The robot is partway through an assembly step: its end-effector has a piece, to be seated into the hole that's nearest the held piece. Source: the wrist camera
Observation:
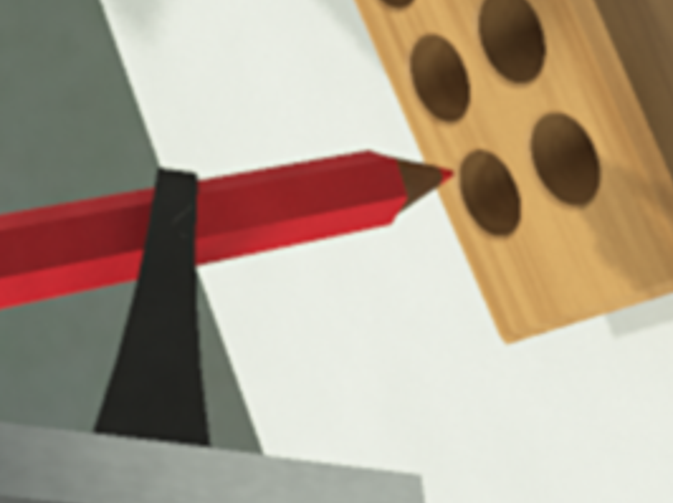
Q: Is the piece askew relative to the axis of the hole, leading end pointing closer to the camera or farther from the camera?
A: Farther
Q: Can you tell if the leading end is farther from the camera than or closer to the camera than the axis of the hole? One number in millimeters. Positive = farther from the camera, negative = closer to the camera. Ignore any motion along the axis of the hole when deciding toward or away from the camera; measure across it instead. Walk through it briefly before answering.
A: Leading end at (452, 173), hole at (561, 160)
Gap along the axis ≈ 20.6 mm
Pushed straight in, it lands at (567, 126)
Its miss has a component of 17.5 px closer to the camera
Scale that way ≈ 4.89 px/mm
Offset = 17.5 / 4.89 = 3.6 mm
So: -3.6
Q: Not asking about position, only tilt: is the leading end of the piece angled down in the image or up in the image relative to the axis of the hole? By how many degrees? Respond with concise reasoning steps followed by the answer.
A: Leading end at (452, 173)
50 mm back along its center line: (125, 236)
If it were straight, that would be at (122, 305)
The difference has a component of 61.3 px up in the image
At about 8.89 px/mm, that's 61.3 / 8.89 = 6.9 mm
Its back end leans asin(6.9 / 50) = 8° that way, so its leading end points down in the image
So: Down, 8 degrees
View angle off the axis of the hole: 50 degrees
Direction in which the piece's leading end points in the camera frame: [0.79, -0.17, 0.59]
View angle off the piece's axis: 47 degrees
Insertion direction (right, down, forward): [0.80, -0.33, 0.50]
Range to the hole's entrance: 24.0 cm
